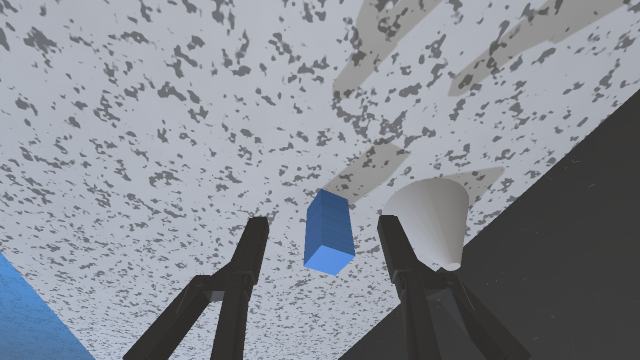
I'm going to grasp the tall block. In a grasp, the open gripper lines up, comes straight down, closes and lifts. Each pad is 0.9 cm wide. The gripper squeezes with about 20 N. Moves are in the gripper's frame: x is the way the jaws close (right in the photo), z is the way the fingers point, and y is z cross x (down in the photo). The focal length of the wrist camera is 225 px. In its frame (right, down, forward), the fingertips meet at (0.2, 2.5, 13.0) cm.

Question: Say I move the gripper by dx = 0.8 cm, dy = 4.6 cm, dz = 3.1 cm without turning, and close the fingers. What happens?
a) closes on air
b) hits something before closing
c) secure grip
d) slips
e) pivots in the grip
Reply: c

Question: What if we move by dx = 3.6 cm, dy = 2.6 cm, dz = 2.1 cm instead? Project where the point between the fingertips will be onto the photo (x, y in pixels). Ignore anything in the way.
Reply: (372, 225)
